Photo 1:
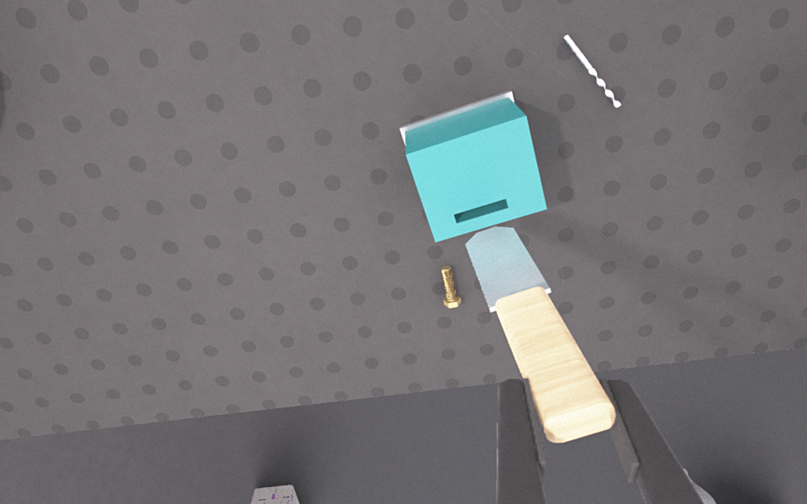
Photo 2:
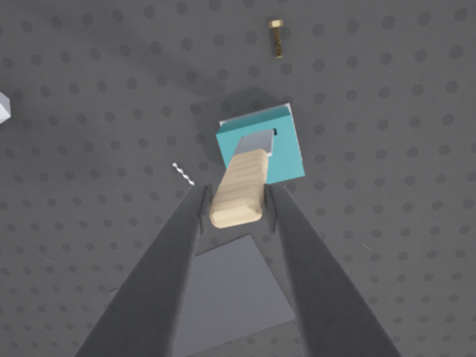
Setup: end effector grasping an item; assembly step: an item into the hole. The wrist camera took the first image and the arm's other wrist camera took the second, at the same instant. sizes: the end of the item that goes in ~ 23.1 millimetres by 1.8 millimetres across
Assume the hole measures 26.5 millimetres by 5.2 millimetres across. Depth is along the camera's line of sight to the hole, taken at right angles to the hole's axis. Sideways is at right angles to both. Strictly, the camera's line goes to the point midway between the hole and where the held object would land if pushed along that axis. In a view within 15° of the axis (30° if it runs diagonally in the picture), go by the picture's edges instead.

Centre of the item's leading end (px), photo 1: (486, 230)
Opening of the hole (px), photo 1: (481, 211)
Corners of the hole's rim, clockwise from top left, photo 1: (453, 214), (506, 198), (508, 207), (456, 223)
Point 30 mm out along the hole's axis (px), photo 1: (490, 238)
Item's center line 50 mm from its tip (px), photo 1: (511, 283)
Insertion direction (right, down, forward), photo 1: [-0.01, -0.46, 0.89]
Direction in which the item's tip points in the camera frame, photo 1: [-0.06, -0.45, 0.89]
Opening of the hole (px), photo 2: (259, 135)
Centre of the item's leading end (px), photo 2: (257, 132)
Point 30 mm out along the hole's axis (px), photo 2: (258, 146)
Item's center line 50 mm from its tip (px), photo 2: (251, 152)
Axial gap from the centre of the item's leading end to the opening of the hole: 11 mm
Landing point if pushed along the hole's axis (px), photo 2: (258, 128)
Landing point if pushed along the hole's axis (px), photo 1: (482, 220)
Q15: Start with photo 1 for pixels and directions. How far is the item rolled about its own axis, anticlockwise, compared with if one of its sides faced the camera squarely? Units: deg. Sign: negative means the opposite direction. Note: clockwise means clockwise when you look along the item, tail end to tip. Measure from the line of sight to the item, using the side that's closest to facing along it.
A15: -8
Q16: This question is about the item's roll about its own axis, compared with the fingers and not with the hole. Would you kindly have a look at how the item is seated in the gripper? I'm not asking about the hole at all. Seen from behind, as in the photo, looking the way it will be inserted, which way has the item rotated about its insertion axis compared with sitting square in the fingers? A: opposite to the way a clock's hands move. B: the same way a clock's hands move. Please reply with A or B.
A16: A
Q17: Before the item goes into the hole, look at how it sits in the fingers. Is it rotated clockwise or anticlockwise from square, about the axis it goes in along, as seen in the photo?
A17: It's rotated anticlockwise from square.
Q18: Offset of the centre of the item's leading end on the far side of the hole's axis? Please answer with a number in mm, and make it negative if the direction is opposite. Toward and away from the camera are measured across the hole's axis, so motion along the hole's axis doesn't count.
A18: +5
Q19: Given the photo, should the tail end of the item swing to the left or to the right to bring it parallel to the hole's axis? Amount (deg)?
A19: Left, 3°
